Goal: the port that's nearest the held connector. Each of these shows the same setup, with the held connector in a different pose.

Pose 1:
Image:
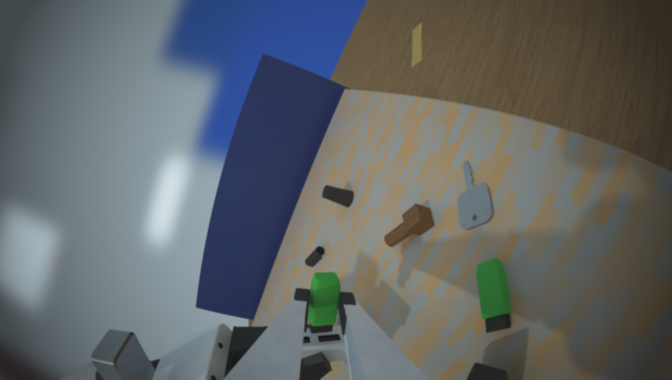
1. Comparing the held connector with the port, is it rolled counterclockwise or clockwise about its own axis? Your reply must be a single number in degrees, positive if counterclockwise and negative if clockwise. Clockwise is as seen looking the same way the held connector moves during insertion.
6
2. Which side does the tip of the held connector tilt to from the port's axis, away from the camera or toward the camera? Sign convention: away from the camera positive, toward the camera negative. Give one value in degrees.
-1
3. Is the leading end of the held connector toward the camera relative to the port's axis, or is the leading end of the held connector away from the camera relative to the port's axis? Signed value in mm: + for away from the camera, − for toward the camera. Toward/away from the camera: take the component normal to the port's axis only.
0.6
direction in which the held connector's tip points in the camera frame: [-0.11, 0.98, 0.17]

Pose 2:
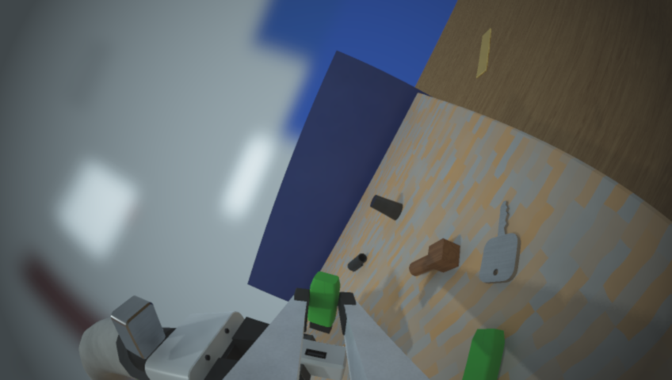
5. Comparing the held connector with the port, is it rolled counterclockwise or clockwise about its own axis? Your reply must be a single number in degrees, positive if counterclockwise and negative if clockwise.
-9
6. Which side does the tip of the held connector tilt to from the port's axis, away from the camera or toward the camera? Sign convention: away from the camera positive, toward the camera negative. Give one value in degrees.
0
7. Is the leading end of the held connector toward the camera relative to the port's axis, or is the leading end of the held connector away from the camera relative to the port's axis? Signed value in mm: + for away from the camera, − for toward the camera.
6.4
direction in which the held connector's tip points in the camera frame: [-0.11, 0.96, 0.24]

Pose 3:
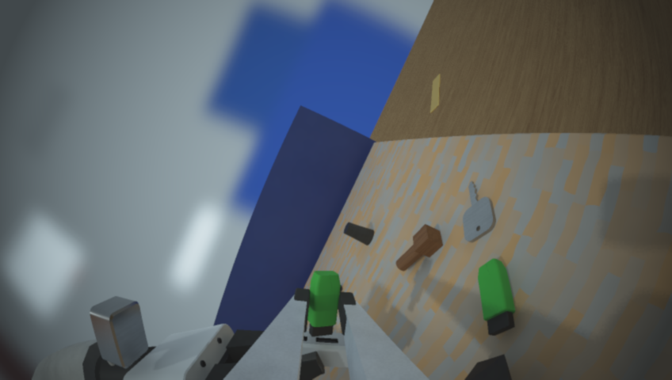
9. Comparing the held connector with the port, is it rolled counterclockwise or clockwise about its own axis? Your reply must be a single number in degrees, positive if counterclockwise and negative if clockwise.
21
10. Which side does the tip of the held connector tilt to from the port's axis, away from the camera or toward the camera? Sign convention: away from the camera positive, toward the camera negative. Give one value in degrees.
0
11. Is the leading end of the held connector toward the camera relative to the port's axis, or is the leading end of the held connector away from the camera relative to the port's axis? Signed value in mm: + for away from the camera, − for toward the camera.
-2.7
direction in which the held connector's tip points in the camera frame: [-0.10, 0.99, -0.04]
